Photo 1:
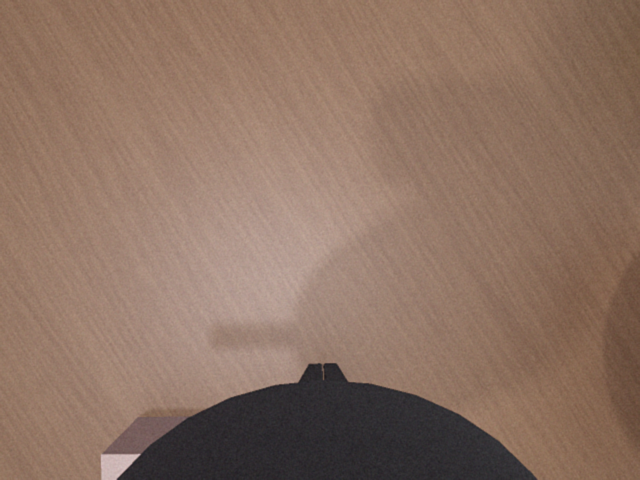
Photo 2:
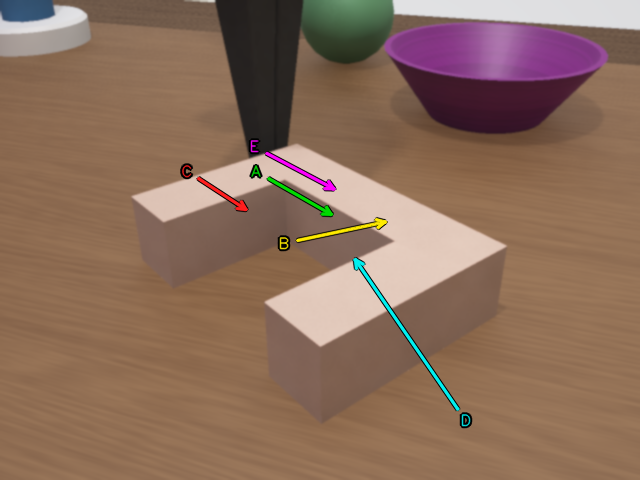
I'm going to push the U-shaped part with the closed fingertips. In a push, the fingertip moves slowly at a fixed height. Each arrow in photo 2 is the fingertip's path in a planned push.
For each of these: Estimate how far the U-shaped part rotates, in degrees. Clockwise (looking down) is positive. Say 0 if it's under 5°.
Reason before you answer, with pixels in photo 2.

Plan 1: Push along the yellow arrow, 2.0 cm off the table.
Center of mass: [322, 246]
Path: [297, 240] to [385, 221]
Looking along the push, its line passes 0.2 cm right of the center of mass.
That leaves almost no lever to turn it.
Answer: 0
